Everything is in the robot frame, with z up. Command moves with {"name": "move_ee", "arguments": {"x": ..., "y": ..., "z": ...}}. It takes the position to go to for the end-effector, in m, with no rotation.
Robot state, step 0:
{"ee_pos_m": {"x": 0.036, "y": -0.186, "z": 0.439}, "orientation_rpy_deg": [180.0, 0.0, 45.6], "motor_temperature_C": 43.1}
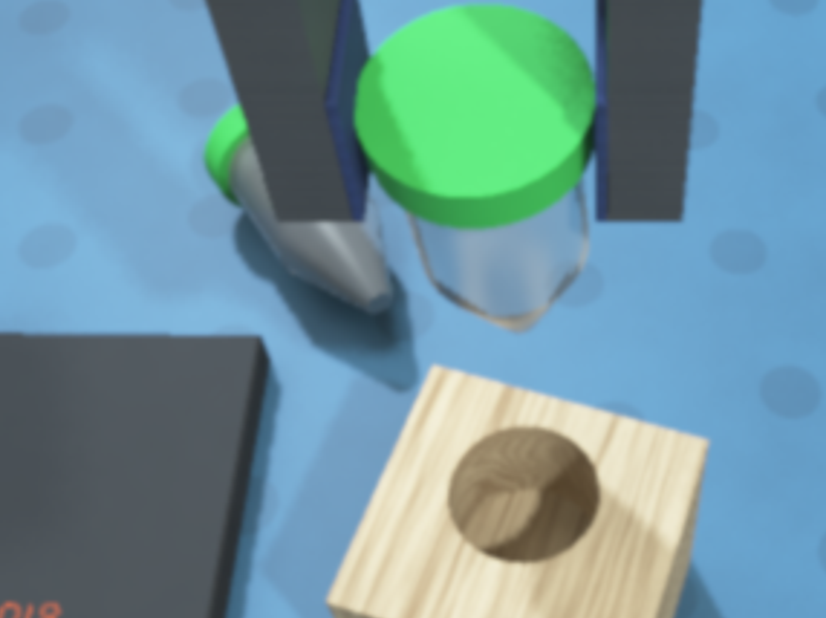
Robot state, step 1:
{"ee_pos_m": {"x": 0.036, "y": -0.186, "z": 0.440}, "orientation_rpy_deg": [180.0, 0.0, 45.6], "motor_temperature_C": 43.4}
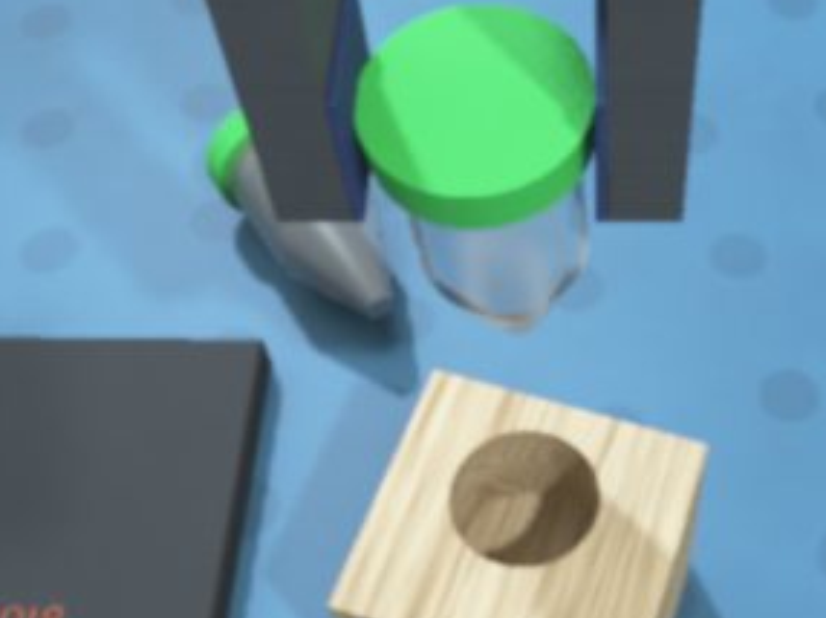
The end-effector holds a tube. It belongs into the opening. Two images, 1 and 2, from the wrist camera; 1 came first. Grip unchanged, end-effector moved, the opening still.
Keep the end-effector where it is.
{"name": "move_ee", "arguments": {"x": 0.036, "y": -0.186, "z": 0.440}}
